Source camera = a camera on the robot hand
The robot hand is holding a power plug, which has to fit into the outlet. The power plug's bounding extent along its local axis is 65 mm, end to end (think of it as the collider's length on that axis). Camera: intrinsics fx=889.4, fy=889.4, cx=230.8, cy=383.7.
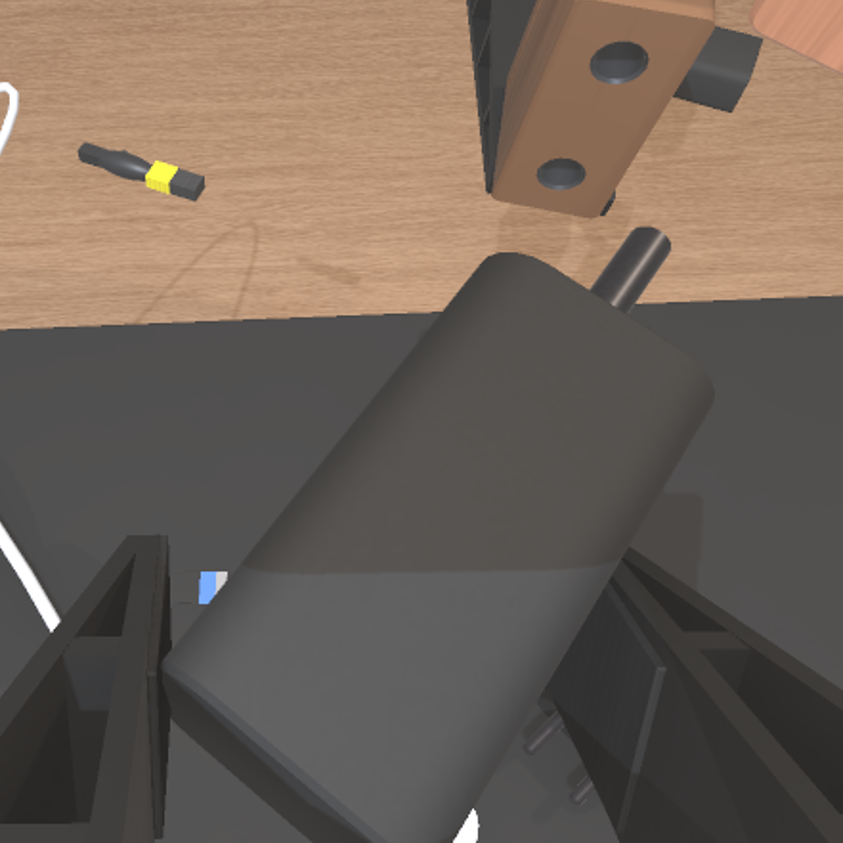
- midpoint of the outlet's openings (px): (587, 123)
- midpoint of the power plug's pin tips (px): (610, 287)
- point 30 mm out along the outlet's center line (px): (571, 329)
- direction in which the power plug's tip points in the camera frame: [0.62, -0.69, 0.37]
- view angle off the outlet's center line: 45 degrees
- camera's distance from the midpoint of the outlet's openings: 12.1 cm
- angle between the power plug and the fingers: 52 degrees
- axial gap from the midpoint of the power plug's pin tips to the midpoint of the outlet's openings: 21.7 mm
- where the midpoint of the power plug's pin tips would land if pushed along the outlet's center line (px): (618, 145)
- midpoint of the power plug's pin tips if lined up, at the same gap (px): (576, 266)
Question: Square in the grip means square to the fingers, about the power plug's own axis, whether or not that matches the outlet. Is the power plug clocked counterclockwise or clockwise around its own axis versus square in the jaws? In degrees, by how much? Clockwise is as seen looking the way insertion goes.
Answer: clockwise, 4 degrees
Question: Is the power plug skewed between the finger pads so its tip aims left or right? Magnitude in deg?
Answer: right, 39 degrees
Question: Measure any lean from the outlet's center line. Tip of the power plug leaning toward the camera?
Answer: No
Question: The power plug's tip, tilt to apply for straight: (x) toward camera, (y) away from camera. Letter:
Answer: x
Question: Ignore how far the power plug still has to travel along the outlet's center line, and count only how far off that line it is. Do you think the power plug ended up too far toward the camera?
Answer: No
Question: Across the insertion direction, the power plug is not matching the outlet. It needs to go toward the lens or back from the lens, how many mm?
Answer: Toward the lens, 3.9 mm.
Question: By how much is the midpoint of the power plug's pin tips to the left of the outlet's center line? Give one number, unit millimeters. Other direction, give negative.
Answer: -3.7
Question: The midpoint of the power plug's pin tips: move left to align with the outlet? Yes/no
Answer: yes
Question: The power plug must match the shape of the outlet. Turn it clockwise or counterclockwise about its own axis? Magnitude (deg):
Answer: counterclockwise, 4 degrees
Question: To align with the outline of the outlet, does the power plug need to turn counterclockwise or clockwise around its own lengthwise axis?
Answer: counterclockwise
